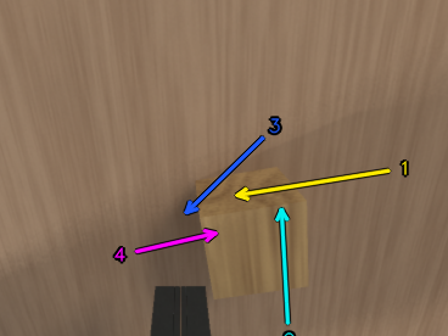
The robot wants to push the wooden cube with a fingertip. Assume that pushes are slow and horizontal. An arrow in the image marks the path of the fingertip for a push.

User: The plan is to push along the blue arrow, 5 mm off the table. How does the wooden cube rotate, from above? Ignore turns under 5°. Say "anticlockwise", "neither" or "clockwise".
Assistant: anticlockwise
